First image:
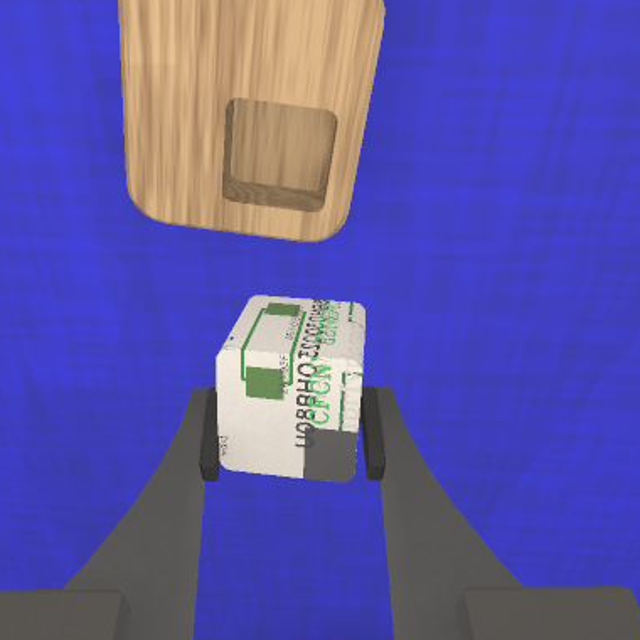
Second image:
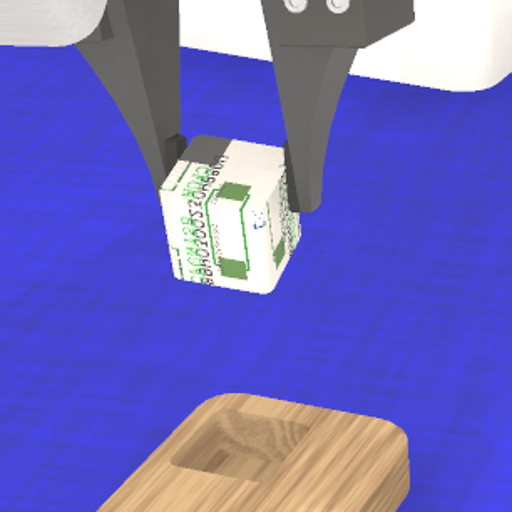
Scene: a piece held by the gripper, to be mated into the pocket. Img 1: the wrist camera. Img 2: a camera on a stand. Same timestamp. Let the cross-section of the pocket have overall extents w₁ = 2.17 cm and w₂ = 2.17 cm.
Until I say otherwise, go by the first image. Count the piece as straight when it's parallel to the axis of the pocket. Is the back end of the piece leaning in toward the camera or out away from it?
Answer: toward
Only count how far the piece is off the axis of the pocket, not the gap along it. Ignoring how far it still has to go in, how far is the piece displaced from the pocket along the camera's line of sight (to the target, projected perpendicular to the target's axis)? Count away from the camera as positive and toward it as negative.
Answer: +25 mm
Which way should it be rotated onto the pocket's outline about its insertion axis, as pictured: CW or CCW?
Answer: CW
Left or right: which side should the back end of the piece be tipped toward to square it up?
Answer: Right
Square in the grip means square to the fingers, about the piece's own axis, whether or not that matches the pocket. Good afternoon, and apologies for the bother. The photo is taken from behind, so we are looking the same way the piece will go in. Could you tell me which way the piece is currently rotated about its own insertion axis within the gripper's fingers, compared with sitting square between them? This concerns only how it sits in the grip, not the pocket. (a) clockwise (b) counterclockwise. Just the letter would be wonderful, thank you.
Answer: a
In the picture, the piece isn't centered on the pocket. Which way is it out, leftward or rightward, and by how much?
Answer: Rightward, 10 mm
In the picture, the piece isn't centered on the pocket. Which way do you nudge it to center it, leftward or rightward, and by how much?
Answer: Leftward, 10 mm
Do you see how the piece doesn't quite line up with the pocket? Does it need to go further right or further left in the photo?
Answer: It needs to go further left.
